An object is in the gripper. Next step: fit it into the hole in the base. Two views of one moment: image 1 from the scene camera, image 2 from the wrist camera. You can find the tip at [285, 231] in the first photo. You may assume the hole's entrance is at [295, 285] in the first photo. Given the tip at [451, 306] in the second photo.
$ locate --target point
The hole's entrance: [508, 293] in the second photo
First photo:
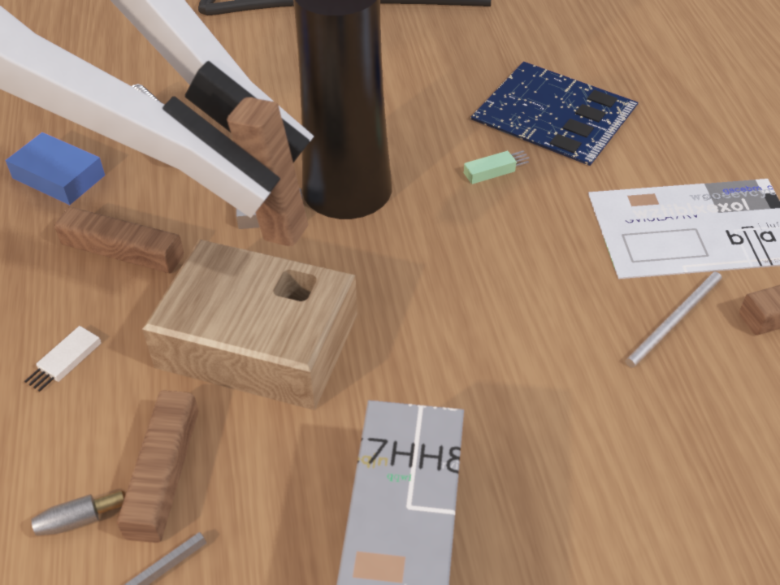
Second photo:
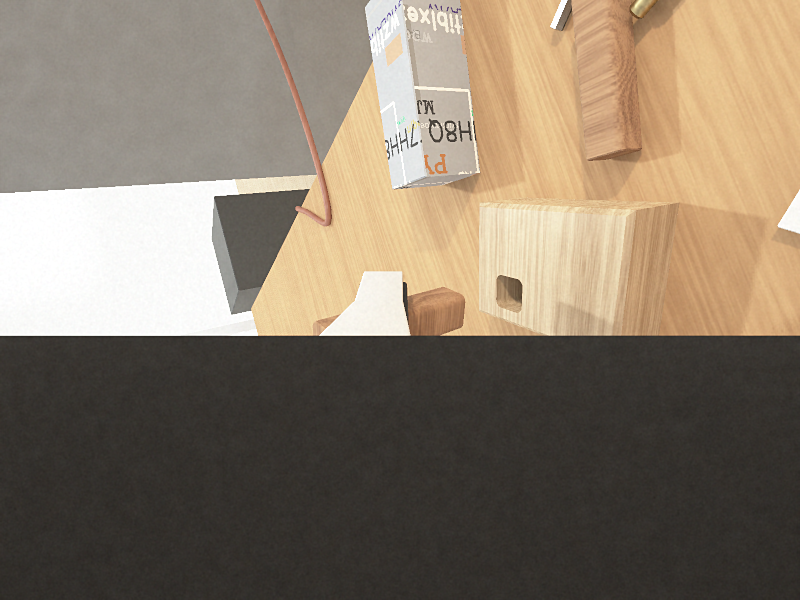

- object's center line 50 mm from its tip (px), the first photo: [255, 121]
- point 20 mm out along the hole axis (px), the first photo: [290, 249]
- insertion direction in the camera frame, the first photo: [0.01, 0.66, 0.75]
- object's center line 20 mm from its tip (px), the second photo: [411, 319]
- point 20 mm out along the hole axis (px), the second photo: [471, 303]
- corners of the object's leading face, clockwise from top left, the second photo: [441, 286], [465, 296], [462, 328], [439, 316]
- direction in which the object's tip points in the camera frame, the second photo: [0.79, -0.22, 0.57]
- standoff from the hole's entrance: 0.0303 m
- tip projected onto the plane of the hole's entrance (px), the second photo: [509, 291]
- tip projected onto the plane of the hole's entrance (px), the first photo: [292, 287]

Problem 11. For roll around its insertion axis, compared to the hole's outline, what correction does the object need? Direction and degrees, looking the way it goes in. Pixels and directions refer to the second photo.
Counterclockwise 6°

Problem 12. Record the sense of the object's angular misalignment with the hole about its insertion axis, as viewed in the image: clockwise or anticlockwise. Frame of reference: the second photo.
clockwise

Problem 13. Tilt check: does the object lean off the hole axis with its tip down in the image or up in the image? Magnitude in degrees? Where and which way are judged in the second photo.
up, 2°

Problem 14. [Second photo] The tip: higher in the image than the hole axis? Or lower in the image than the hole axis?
higher

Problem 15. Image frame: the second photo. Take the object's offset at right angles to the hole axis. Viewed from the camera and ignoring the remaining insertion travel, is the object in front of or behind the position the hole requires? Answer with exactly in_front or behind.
in_front

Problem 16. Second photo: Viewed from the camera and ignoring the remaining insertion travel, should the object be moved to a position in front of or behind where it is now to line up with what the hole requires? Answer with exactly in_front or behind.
behind

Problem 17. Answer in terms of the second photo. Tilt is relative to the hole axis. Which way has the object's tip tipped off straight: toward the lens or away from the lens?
Away from the lens, by 6°.

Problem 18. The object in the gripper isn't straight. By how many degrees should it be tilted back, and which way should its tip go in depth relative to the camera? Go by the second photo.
6°, tip toward the camera
